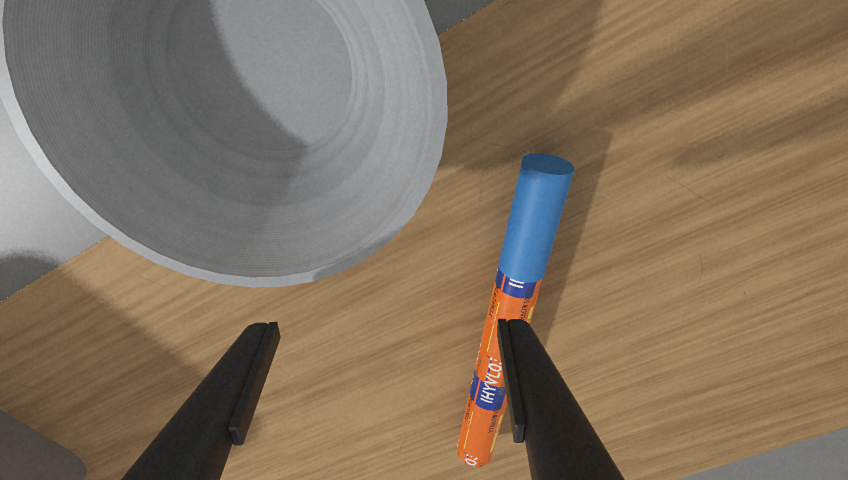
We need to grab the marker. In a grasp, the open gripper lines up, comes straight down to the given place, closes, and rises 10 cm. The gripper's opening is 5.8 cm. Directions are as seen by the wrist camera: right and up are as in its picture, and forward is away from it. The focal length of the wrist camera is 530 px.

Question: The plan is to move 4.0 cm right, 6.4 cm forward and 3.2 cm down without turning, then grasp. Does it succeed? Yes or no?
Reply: No
